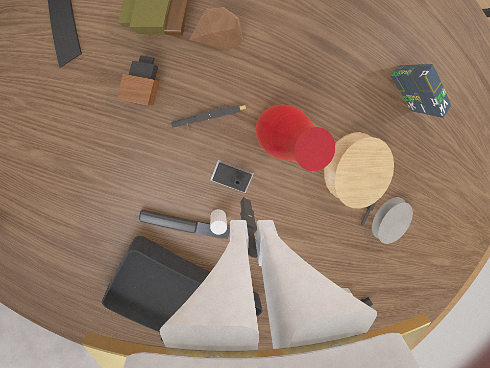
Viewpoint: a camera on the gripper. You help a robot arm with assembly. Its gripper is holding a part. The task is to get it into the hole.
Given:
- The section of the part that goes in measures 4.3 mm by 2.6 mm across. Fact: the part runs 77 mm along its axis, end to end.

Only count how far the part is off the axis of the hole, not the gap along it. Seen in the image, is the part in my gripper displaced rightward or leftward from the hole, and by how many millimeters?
Rightward, 5.3 mm
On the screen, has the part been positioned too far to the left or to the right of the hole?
It has been positioned too far to the right.
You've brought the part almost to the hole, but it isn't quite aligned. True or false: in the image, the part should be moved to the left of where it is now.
True
